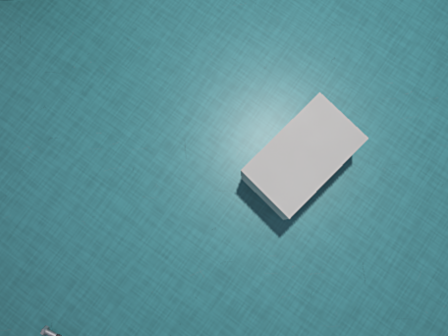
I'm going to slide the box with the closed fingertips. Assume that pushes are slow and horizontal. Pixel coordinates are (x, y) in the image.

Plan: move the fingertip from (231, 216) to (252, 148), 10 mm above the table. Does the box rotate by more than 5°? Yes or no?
Yes
